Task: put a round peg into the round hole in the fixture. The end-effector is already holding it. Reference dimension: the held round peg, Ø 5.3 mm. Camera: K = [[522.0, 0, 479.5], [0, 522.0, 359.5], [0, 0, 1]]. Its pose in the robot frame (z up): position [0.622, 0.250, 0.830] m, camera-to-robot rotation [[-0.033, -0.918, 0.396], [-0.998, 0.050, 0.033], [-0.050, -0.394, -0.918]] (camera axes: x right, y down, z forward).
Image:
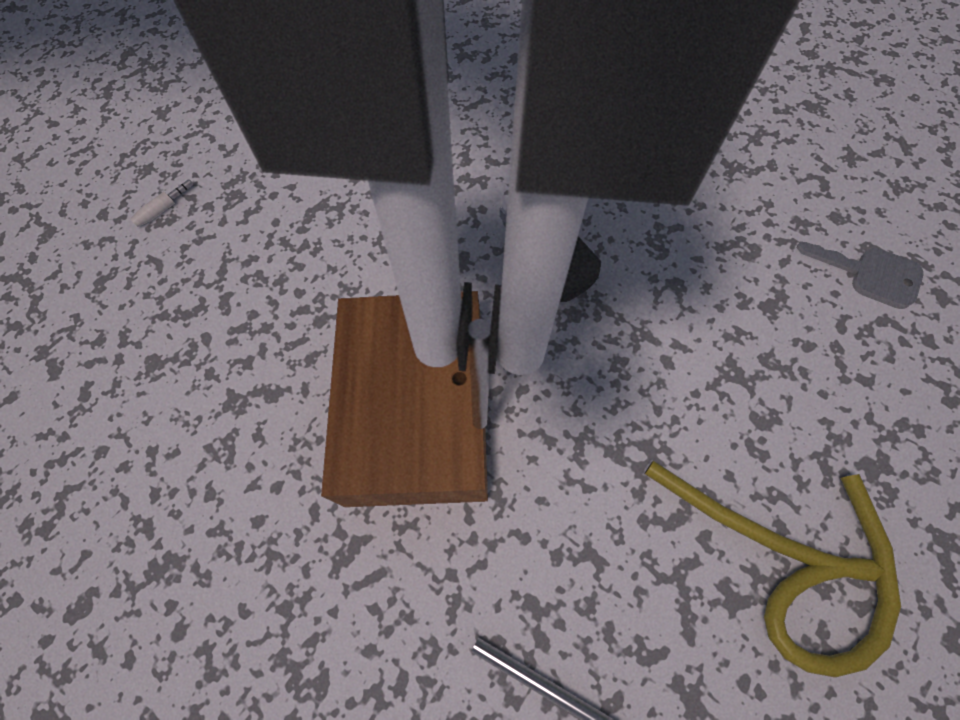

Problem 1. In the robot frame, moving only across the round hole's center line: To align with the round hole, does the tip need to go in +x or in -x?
+x
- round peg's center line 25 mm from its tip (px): (479, 398)
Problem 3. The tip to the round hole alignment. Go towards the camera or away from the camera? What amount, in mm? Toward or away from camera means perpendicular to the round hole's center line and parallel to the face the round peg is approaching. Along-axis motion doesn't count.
19.8 mm away
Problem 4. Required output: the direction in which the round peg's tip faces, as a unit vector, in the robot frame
[-0.01, 0.05, -1.00]
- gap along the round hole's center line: 4.2 mm
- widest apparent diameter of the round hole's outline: 14 px
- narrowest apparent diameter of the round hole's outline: 13 px
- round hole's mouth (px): (459, 378)
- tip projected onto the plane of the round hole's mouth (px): (480, 425)
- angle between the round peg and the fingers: 0 deg
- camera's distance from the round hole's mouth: 19.8 cm
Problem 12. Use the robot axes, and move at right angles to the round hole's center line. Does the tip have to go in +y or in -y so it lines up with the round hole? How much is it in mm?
7.4 mm +y
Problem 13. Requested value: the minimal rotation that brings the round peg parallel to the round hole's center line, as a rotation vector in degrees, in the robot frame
[-3, 0, 0]
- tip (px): (479, 421)
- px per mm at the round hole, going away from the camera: 2.5
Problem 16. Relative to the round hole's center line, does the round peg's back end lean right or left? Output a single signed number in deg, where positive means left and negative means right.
-3
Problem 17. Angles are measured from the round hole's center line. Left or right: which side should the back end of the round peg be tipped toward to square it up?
Left
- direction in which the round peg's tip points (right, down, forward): [0.00, 0.40, 0.92]
